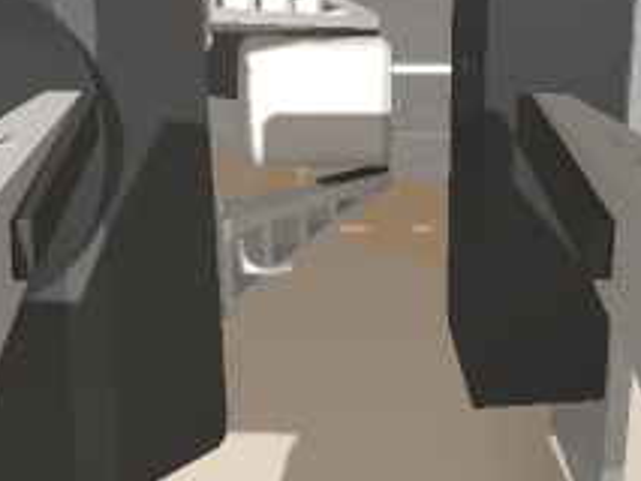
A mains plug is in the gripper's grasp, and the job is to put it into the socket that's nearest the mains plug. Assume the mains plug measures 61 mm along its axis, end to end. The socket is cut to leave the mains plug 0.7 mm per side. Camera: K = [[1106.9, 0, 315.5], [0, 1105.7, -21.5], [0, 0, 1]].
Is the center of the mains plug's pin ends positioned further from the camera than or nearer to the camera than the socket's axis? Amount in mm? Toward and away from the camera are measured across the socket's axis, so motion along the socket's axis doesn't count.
Unclear from this view: probably between 9.0 mm nearer and 11.0 mm further. I'd look again from closer, or from another side.
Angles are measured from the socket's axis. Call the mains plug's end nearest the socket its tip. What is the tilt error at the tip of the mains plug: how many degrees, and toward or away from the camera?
6° toward the camera
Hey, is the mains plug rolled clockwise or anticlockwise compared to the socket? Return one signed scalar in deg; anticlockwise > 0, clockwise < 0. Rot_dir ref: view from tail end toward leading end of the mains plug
23
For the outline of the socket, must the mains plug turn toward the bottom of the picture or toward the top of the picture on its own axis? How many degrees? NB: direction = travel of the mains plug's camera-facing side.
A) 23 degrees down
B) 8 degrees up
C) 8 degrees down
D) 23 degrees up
A
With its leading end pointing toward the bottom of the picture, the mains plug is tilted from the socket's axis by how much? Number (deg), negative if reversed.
3
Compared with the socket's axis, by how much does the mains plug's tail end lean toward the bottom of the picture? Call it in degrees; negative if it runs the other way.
-3
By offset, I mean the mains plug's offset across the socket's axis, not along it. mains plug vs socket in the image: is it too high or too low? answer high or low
low
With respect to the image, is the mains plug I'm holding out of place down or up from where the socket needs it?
down
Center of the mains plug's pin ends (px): (450, 102)
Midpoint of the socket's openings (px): (464, 95)
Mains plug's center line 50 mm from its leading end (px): (279, 100)
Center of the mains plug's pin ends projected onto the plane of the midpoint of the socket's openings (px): (461, 101)
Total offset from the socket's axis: 5.2 mm
